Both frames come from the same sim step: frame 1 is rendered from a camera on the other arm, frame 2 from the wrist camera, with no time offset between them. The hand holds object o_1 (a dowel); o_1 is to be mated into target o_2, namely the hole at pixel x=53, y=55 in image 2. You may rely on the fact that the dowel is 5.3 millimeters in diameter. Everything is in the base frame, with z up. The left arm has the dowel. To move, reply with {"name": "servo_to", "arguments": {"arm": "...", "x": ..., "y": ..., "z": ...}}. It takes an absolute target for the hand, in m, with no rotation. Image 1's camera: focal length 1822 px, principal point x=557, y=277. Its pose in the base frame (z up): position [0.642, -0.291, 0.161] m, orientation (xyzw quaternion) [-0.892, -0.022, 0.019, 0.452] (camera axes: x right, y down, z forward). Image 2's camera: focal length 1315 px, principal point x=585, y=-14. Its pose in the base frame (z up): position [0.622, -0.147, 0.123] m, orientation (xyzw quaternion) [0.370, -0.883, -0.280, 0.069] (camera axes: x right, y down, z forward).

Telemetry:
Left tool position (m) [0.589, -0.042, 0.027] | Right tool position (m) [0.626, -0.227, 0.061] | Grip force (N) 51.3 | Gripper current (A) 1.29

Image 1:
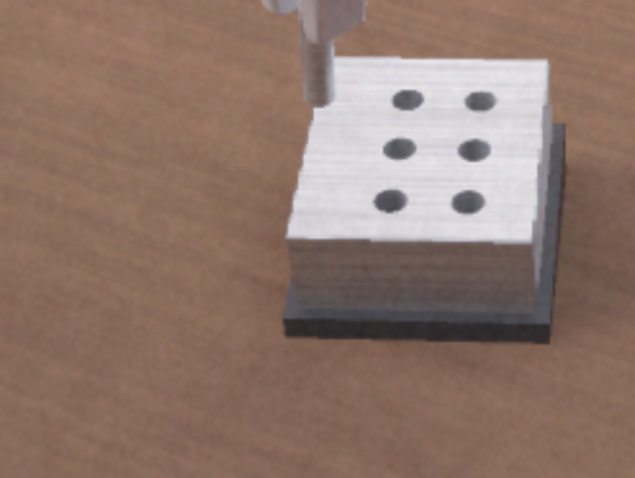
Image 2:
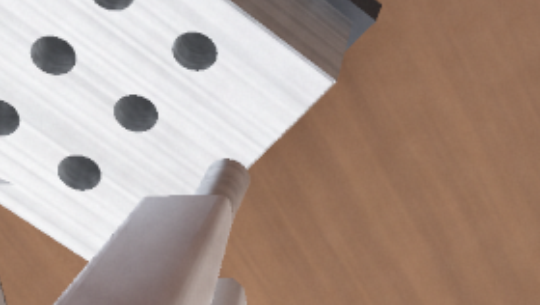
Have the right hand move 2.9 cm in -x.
{"name": "servo_to", "arguments": {"arm": "right", "x": 0.597, "y": -0.227, "z": 0.061}}
